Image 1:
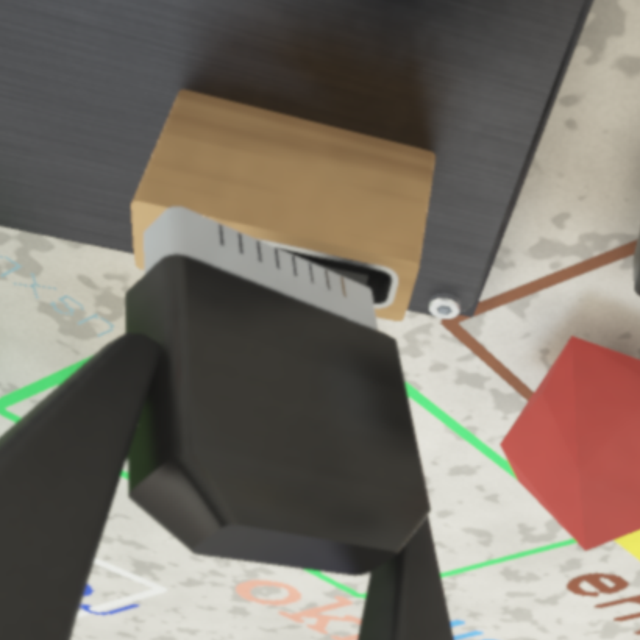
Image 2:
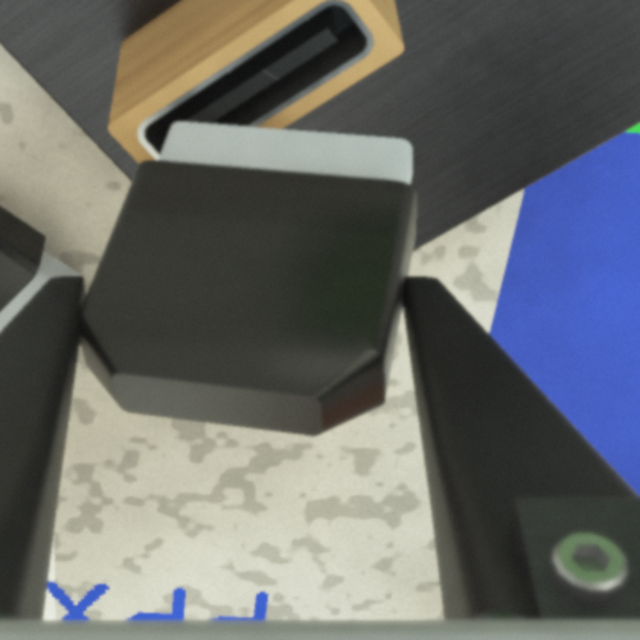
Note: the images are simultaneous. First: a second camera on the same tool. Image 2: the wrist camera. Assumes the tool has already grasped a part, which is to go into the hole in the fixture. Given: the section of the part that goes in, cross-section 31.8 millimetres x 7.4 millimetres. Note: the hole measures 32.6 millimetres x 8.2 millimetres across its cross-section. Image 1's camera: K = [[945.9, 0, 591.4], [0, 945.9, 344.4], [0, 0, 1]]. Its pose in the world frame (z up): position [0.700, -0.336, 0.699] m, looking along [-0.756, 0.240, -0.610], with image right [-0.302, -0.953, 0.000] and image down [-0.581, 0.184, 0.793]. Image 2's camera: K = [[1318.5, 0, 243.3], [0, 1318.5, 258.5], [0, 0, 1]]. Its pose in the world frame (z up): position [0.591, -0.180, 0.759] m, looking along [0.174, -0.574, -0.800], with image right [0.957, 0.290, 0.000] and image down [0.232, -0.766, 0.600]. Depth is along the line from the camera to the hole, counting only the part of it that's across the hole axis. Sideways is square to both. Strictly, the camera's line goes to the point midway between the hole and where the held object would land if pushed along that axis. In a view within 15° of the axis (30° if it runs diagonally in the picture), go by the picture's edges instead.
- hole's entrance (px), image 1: (277, 266)
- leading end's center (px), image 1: (266, 265)
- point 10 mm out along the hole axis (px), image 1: (262, 319)
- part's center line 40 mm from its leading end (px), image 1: (299, 537)
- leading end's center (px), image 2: (290, 150)
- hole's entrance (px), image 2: (252, 89)
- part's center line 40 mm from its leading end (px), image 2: (220, 391)
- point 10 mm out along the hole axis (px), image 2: (253, 128)
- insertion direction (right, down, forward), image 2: [0.00, -0.60, 0.80]
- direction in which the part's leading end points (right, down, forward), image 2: [0.22, -0.72, 0.66]
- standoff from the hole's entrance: 6.3 mm
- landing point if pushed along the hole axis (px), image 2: (289, 125)
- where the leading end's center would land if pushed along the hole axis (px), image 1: (276, 231)
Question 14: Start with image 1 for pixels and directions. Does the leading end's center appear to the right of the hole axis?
no
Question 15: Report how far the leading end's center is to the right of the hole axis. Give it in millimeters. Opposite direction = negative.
-1.4
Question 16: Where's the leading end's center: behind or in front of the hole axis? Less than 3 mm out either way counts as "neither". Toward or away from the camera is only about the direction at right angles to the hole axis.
in front
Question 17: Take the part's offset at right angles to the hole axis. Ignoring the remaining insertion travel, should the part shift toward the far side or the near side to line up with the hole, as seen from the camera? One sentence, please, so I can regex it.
It should shift toward the far side.
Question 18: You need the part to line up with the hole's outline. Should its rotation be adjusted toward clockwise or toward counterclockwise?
It should be adjusted toward counterclockwise.
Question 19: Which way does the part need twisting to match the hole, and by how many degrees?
Counterclockwise, 32.6°
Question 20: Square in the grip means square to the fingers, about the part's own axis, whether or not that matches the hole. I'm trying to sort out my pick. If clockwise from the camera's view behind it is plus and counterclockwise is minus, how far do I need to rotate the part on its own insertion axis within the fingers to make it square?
5.3°
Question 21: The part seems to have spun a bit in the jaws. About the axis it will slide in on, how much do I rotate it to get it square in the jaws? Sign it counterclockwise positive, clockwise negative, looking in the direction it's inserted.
-5.3°
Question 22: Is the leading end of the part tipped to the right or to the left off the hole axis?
left
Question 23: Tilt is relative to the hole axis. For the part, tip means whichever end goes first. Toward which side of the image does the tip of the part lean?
Left
